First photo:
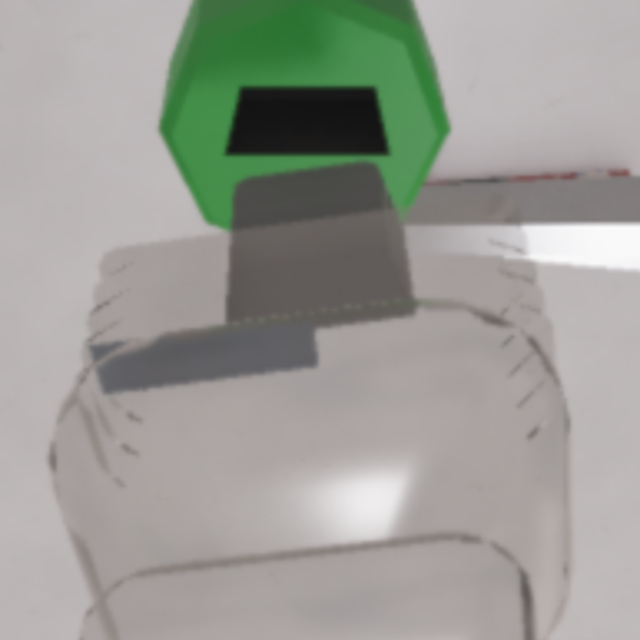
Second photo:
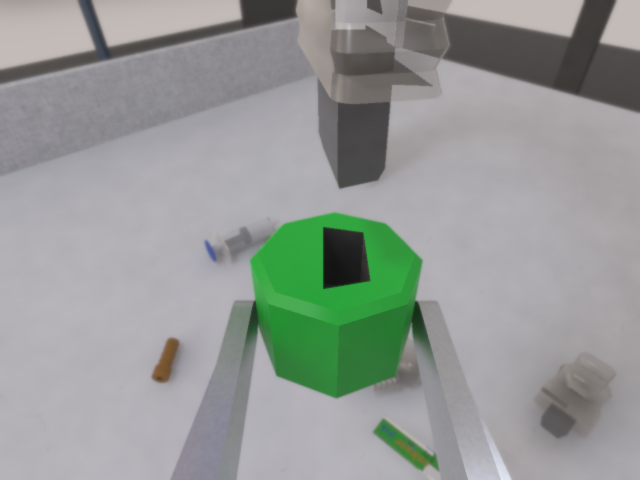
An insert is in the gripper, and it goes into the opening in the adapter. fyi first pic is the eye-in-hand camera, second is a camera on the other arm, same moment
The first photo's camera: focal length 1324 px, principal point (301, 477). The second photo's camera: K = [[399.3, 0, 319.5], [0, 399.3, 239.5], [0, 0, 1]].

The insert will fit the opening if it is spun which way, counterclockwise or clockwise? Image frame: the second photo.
clockwise
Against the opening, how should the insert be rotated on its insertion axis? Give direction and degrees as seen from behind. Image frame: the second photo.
Clockwise 9°
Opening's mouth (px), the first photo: (307, 122)
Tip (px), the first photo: (310, 196)
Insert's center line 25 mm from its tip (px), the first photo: (314, 321)
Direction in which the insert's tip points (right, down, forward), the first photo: [-0.01, -0.64, 0.77]
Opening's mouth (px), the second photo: (344, 254)
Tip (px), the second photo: (349, 165)
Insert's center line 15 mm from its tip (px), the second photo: (351, 76)
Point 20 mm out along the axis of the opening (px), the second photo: (348, 165)
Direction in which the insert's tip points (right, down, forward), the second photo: [0.02, 0.81, 0.58]
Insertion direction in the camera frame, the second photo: [0.00, 0.81, 0.58]
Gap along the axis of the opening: 20 mm
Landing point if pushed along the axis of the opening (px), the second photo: (345, 254)
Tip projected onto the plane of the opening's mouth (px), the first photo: (307, 120)
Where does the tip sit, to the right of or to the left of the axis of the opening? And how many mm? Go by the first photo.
0 mm
